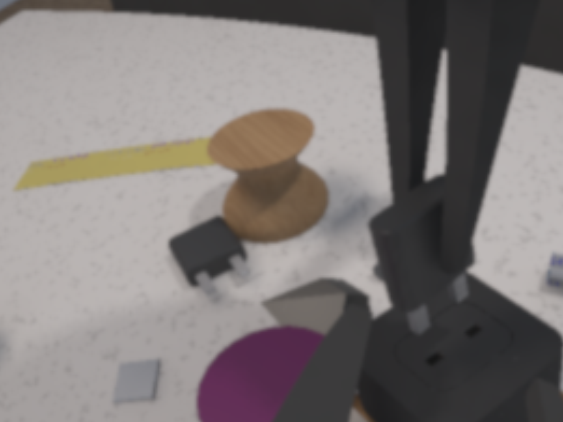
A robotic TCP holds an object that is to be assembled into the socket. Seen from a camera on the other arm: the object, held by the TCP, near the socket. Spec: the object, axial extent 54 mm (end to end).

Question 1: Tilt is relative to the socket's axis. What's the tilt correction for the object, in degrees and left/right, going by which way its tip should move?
4° left
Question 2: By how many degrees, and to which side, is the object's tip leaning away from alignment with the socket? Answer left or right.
4 degrees, right
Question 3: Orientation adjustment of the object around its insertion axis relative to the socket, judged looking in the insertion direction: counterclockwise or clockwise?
clockwise
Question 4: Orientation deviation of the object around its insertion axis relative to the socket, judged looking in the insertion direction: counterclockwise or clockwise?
counterclockwise
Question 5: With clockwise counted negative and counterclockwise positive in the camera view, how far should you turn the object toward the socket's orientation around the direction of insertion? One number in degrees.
-4°
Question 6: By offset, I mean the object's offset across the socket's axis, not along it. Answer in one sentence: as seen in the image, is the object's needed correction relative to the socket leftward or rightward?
Its needed correction is rightward.
